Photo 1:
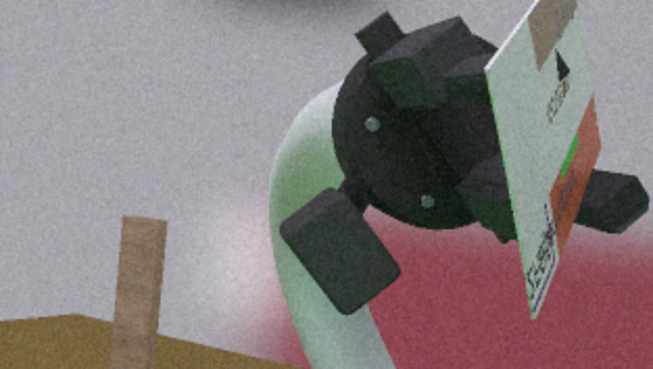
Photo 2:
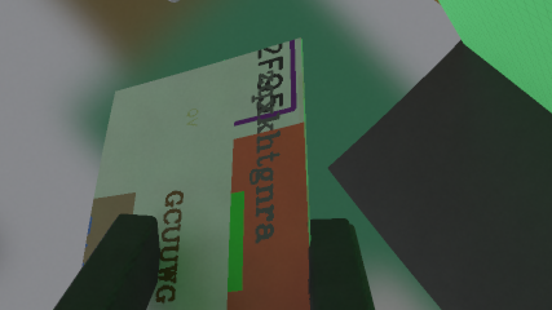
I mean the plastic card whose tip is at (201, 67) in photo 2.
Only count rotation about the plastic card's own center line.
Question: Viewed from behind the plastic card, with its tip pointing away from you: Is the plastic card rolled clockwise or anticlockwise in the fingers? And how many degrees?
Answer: anticlockwise, 24°
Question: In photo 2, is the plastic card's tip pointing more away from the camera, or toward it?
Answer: away
